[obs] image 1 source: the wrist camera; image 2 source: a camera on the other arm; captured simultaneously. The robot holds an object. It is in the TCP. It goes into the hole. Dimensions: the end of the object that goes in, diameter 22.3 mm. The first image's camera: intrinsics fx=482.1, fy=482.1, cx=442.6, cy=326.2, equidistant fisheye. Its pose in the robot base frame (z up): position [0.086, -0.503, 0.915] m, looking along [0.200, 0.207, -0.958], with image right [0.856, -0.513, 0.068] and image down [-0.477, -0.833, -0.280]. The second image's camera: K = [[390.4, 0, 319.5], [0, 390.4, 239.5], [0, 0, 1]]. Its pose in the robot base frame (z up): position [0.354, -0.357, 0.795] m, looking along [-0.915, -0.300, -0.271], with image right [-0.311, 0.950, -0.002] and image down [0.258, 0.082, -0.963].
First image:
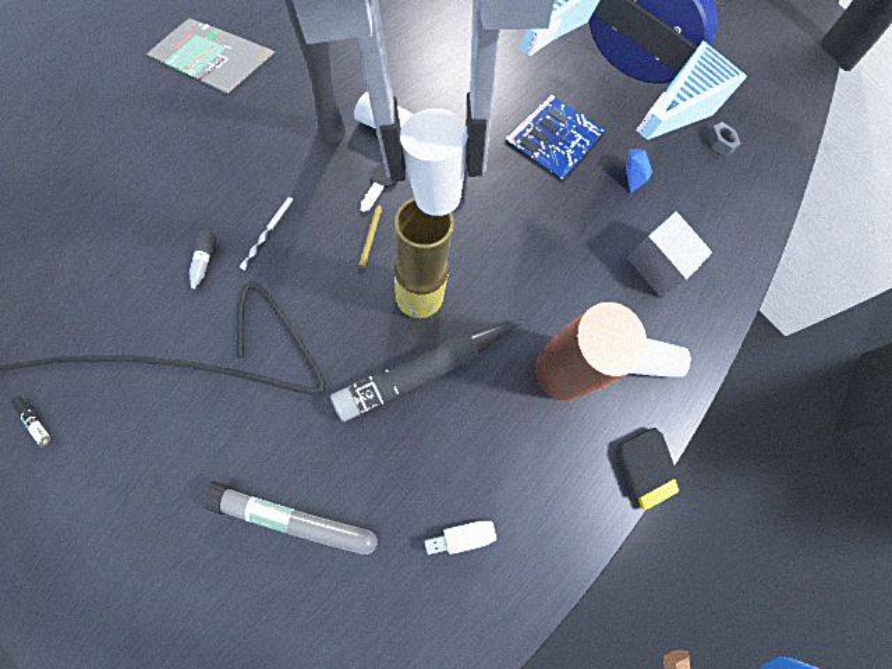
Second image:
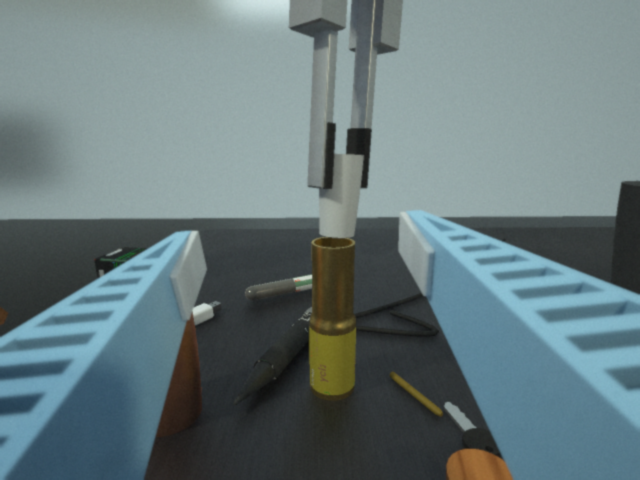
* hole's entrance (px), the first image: (424, 221)
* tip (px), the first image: (437, 196)
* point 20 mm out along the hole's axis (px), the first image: (425, 197)
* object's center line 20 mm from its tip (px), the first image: (436, 170)
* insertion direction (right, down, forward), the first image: [-0.07, 0.28, 0.96]
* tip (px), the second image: (336, 234)
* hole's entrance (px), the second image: (333, 242)
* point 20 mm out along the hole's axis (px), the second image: (333, 208)
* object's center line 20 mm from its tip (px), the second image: (339, 198)
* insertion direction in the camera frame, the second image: [0.00, 0.96, 0.27]
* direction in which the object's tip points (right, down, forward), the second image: [-0.05, 0.98, 0.20]
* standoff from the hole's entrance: 7 mm
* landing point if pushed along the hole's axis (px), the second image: (336, 247)
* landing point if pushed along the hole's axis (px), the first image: (436, 204)
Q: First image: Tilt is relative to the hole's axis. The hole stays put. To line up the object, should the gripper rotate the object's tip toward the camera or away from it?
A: Rotate the tip 2° toward the camera.
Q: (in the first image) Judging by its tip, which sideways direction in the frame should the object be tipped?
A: Left
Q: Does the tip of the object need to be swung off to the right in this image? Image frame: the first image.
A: No.
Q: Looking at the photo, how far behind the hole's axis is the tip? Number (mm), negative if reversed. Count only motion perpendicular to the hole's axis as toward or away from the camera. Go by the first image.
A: +9
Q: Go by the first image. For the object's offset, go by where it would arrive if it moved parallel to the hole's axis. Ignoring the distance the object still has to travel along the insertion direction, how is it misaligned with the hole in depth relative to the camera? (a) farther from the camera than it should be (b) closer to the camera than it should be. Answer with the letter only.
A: a
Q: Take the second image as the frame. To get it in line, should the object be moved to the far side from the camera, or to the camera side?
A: To the far side from the camera, 10 mm.
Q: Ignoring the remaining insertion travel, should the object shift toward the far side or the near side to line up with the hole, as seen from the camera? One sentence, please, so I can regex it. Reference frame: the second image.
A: It should shift toward the far side.
